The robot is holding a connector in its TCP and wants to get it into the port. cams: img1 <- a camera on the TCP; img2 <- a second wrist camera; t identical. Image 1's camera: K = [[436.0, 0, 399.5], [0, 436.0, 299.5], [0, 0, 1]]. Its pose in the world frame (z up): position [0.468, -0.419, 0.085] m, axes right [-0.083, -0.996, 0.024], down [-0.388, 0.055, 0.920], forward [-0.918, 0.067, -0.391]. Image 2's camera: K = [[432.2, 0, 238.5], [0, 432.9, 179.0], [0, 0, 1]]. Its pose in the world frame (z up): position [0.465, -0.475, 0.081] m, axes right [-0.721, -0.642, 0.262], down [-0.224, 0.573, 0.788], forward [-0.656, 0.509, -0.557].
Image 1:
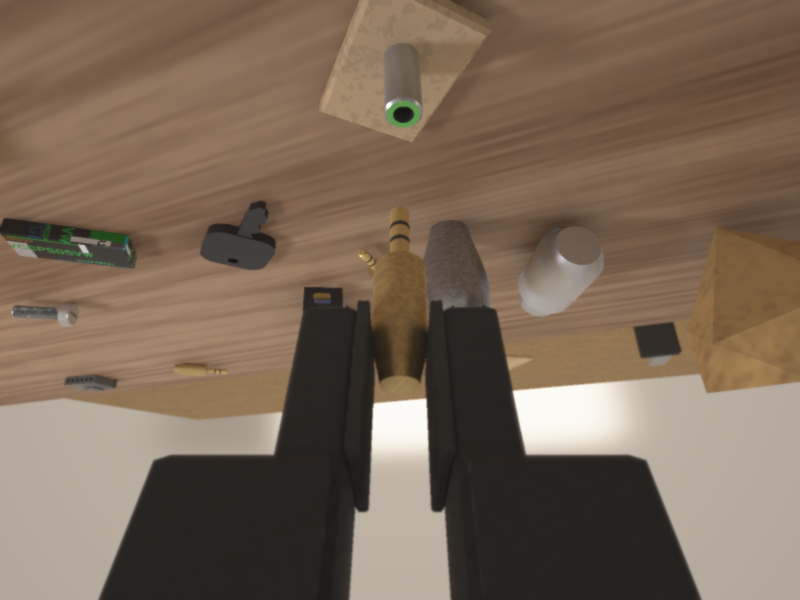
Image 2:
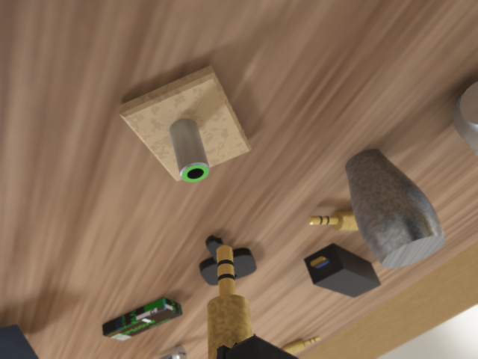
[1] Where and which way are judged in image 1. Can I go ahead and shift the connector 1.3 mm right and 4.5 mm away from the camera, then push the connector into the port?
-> No. That move goes the wrong way. Tilt the connector's tail end 14° away from the camera, pivoting on its leading end. Shift the connector 1.3 mm right and 4.5 mm towards the camera. Then slide it straight in.
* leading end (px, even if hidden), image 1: [399, 211]
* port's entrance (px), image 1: [403, 114]
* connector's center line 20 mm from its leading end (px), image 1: [399, 297]
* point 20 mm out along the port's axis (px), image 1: [406, 200]
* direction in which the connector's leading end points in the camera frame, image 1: [0.00, -0.80, 0.60]
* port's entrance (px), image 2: [195, 173]
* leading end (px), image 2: [224, 248]
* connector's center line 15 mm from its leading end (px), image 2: [228, 309]
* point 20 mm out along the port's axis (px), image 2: [214, 246]
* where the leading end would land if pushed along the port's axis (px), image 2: [205, 181]
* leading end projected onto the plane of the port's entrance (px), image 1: [397, 132]
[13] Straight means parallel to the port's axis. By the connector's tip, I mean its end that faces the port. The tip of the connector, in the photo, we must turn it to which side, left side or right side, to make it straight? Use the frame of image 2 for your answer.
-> left
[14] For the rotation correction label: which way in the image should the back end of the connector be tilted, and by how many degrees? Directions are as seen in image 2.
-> Right, 10°
